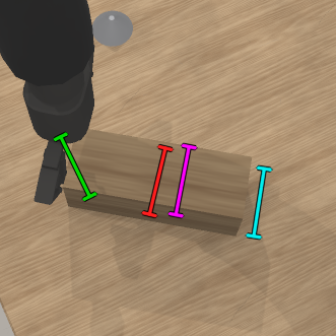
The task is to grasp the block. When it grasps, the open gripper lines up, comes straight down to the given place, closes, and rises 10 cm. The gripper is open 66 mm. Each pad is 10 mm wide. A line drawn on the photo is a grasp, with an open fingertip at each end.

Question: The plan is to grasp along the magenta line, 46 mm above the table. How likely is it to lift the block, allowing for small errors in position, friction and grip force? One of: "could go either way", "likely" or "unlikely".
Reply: likely
